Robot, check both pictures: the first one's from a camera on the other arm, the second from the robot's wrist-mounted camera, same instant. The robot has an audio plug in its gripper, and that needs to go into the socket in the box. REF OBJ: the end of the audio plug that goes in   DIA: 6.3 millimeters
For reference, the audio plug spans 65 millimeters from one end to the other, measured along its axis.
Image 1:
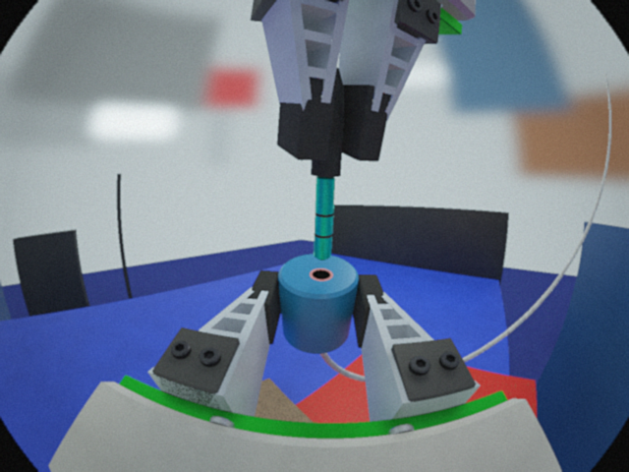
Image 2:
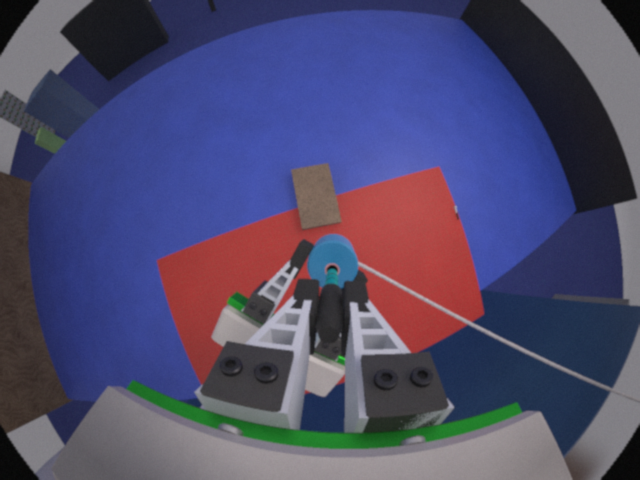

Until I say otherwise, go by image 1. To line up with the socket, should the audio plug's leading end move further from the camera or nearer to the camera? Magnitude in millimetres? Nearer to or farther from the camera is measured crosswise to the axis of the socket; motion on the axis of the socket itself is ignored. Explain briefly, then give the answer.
Image 1: tip at (322, 257), socket at (321, 274)
Image 2: tip at (332, 273), socket at (332, 270)
Let g be the gap along the axis, d the offset away from image 1's camera, and s the offset to the right in image 1
s ≈ 0.0 mm
In image 1 it looks 6.3 mm out along the axis: 0.84 g + 0.54 d = 6.3
In image 2 it looks 2.0 mm out along the axis: 0.28 g - 0.85 d + 0.45 s = 2.0
Solving: g = 7.4 mm, d = 0.1 mm
Final answer: nearer, 0.1 mm
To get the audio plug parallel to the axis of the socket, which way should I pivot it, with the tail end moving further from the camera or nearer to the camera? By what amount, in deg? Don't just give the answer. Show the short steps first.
If it were straight, the audio plug would be seen about 61° from end-on
It's seen about 61° from end-on
Its tail end leans 61 - 61 = 0°
Final answer: 0 degrees
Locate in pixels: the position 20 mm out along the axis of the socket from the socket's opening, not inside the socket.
(323, 225)
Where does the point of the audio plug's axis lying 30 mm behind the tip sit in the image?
(325, 175)
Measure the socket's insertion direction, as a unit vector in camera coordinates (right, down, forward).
[-0.03, 0.92, 0.39]
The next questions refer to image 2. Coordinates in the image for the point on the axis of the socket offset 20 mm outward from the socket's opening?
(331, 281)
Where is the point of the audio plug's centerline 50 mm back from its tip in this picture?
(330, 313)
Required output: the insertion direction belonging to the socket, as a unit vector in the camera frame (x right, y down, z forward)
[0.07, -0.15, 0.99]
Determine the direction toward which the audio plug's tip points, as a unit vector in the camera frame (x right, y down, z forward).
[0.07, -0.15, 0.99]
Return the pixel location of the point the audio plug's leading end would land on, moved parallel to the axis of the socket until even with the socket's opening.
(332, 270)
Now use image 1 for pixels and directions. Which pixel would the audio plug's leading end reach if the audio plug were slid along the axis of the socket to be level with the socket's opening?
(321, 274)
